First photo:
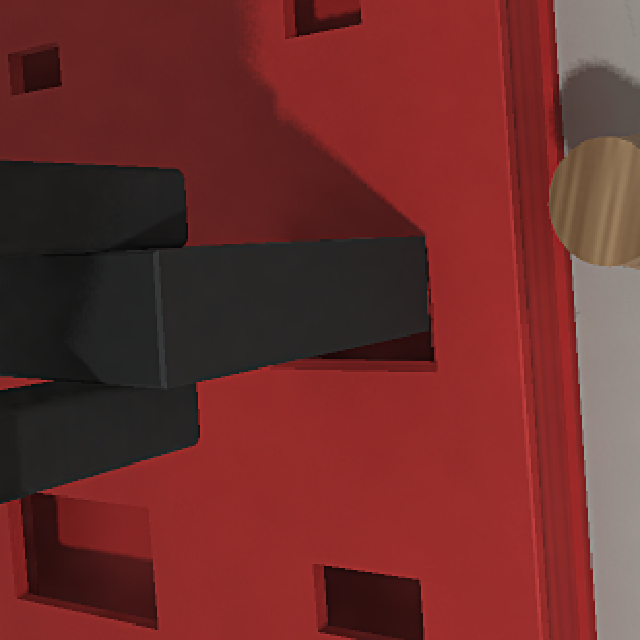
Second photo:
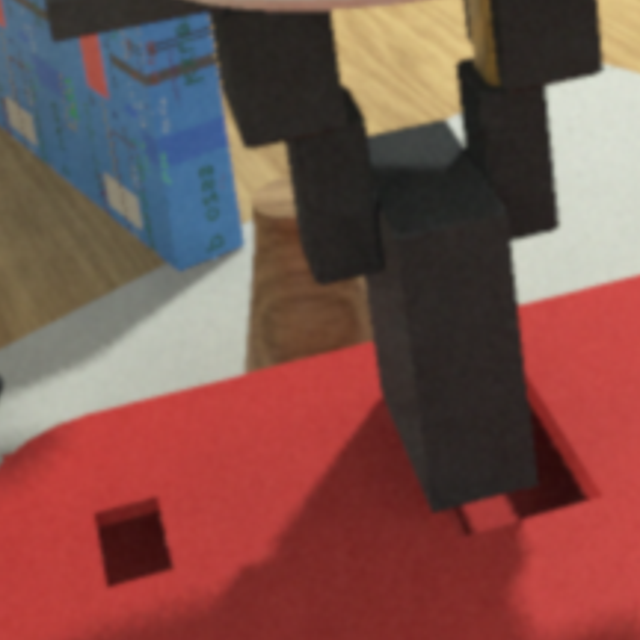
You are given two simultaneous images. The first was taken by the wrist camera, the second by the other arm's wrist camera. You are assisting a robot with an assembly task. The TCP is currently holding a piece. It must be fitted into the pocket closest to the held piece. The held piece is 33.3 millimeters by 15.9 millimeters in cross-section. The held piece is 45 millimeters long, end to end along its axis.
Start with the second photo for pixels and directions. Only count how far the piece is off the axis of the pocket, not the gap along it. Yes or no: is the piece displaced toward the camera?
No
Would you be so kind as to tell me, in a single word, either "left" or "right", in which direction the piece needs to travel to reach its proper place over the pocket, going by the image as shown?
right
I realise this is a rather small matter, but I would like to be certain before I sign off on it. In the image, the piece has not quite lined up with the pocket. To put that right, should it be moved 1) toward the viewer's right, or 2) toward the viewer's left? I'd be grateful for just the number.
1
